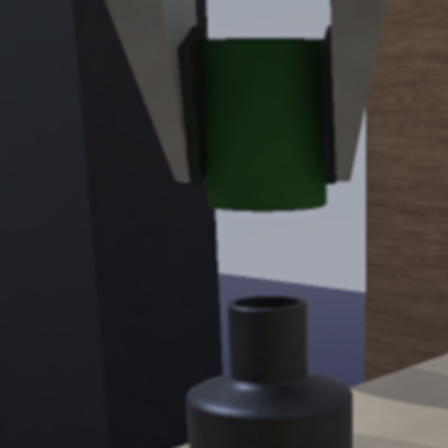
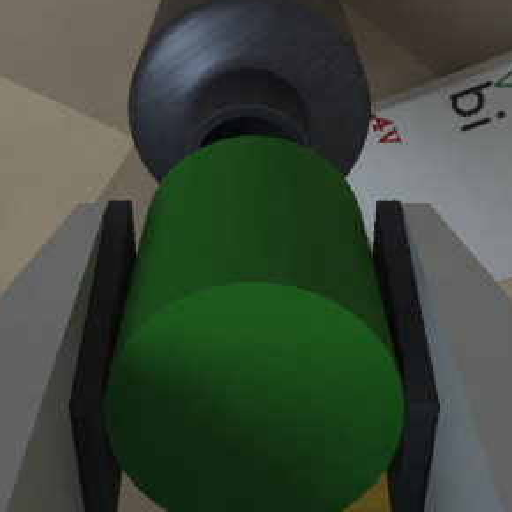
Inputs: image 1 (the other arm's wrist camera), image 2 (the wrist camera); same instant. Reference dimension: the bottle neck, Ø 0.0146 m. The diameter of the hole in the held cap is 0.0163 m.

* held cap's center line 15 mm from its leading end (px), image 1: (265, 115)
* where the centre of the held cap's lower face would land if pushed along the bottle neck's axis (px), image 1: (270, 302)
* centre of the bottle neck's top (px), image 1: (267, 302)
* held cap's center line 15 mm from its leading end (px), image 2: (254, 322)
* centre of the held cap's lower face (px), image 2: (254, 236)
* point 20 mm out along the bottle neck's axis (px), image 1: (264, 188)
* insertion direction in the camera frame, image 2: [0.00, -0.32, 0.95]
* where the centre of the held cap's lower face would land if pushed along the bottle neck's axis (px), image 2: (254, 166)
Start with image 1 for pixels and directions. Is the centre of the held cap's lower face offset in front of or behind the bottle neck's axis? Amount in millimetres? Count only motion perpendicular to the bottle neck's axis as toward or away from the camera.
0.1 mm in front
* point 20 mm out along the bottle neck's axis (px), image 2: (247, 251)
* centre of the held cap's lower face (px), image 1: (267, 205)
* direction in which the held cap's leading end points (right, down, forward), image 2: [0.00, -0.32, 0.95]
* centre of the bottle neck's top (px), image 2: (248, 165)
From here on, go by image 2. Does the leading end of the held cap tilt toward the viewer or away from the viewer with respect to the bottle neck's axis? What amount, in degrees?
0°
